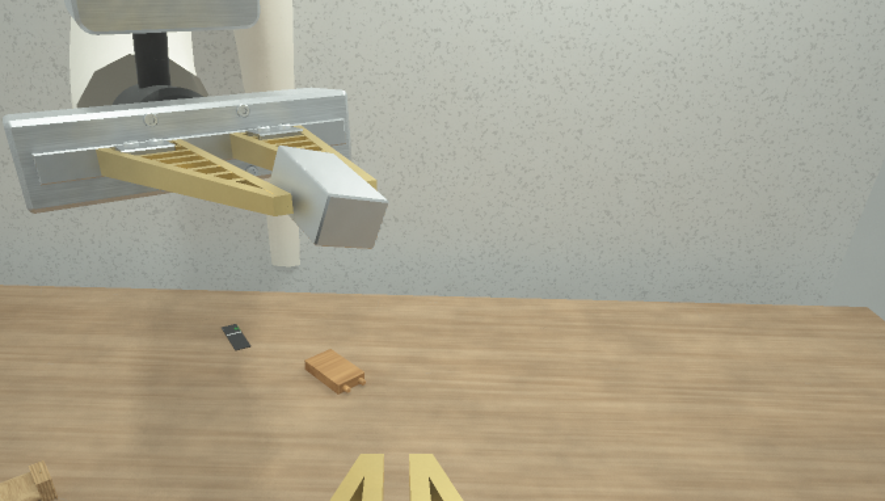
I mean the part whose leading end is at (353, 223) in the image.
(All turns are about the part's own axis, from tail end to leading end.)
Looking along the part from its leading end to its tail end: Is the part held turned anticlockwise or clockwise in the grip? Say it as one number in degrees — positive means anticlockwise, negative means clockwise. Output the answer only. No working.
-16

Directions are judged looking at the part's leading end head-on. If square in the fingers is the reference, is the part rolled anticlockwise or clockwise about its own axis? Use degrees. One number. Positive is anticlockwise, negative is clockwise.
-16
